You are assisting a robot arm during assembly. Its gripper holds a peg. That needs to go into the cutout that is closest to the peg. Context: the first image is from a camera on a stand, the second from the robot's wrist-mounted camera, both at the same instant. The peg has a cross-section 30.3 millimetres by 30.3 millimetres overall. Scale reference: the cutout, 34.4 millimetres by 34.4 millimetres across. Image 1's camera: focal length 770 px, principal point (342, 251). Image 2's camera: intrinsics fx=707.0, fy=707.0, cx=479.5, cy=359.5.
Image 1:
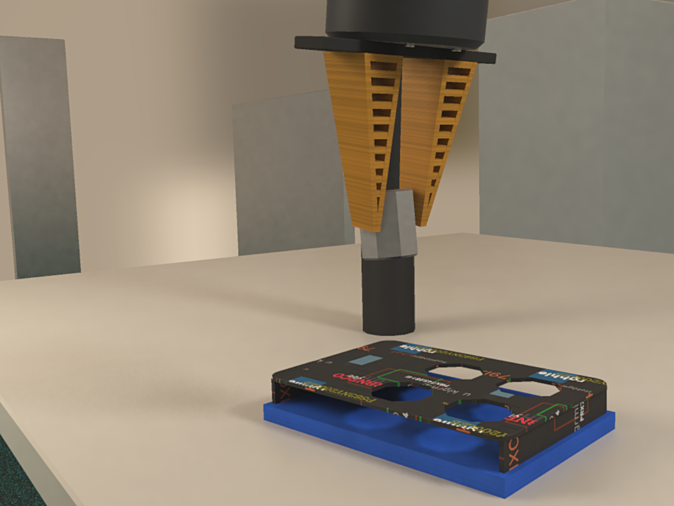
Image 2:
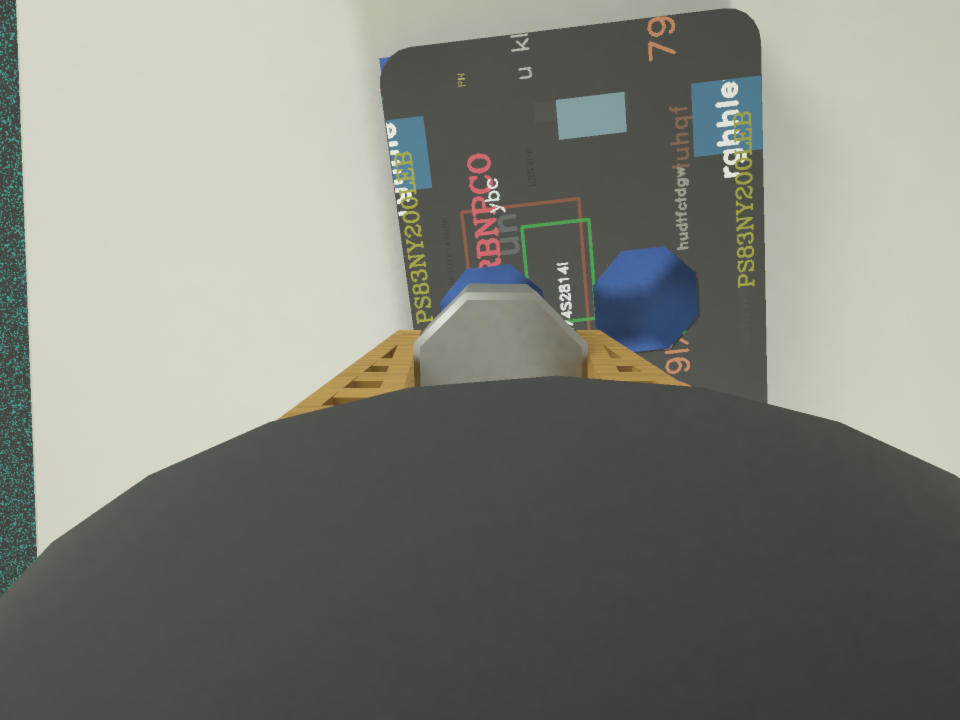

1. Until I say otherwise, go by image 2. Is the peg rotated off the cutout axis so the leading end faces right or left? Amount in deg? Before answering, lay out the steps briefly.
Leading end at (497, 351)
30 mm back along its center line: (499, 374)
If it were straight, that would be at (501, 388)
The difference has a component of 1.4 px left
At about 5.47 px/mm, that's 1.4 / 5.47 = 0.3 mm
Its back end leans asin(0.3 / 30) = 1° that way, so its leading end points right
Answer: right, 1 degree
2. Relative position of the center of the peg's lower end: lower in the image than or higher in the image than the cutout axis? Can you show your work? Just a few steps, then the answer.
Leading end at (497, 351), cutout at (493, 318)
Gap along the axis ≈ 75.0 mm
Pushed straight in, it lands at (491, 299)
Its miss has a component of 19.0 px up in the image
Scale that way ≈ 3.01 px/mm
Offset = 19.0 / 3.01 = 6.3 mm
Answer: higher
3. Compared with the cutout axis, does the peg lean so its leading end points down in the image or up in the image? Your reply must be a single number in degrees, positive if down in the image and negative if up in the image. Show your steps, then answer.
Leading end at (497, 351)
30 mm back along its center line: (499, 374)
If it were straight, that would be at (501, 388)
The difference has a component of 14.0 px up in the image
At about 5.27 px/mm, that's 14.0 / 5.27 = 2.7 mm
Its back end leans asin(2.7 / 30) = 5° that way, so its leading end points down in the image
Answer: +5
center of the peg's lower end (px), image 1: (390, 257)
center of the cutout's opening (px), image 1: (401, 391)
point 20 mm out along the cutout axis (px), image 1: (401, 356)
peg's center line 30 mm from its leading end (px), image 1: (385, 202)
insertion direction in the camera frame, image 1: [0.03, 0.99, 0.12]
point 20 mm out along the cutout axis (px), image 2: (495, 330)
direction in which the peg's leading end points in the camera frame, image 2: [0.01, -0.15, 0.99]
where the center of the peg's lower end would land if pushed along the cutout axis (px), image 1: (393, 389)
